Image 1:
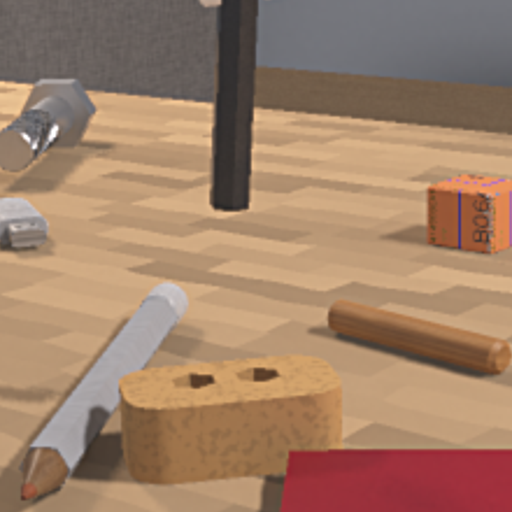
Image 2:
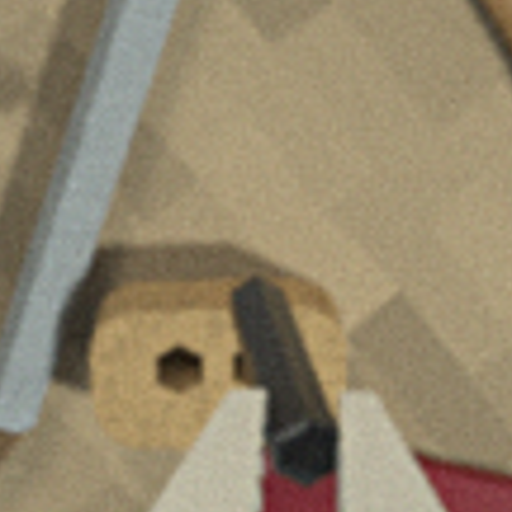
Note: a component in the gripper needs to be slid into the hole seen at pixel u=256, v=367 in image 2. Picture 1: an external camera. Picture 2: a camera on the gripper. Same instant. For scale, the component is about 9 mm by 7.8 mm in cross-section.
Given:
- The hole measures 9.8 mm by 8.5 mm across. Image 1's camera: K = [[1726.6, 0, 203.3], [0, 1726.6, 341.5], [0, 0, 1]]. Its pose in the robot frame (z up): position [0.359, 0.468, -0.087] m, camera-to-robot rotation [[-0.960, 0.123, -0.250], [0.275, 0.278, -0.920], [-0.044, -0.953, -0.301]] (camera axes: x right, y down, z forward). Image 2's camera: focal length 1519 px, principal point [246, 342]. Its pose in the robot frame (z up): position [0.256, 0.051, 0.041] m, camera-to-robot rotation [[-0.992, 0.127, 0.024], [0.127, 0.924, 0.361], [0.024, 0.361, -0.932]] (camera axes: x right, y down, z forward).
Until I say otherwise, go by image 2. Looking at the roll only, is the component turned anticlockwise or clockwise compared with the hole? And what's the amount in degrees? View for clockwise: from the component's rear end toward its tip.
2 degrees clockwise
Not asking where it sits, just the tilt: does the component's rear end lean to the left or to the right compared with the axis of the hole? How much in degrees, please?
5 degrees right
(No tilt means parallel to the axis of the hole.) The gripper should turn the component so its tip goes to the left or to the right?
So the tip goes to the right.
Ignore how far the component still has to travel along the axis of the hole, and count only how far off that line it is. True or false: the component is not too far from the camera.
True
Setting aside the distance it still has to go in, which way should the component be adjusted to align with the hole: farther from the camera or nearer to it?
Farther
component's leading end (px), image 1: [229, 208]
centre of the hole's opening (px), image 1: [258, 374]
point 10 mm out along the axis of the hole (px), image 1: [256, 327]
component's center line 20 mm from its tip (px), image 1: [233, 113]
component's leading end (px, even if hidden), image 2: [256, 302]
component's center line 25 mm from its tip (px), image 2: [277, 363]
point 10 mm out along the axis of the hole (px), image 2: [258, 389]
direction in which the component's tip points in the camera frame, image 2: [-0.10, -0.36, 0.93]
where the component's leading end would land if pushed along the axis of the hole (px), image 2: [251, 242]
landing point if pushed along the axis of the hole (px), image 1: [234, 342]
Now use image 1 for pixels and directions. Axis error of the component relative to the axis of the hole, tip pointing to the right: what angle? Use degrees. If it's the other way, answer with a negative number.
-5
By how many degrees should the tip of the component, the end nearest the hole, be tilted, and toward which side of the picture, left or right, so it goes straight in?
5° to the right
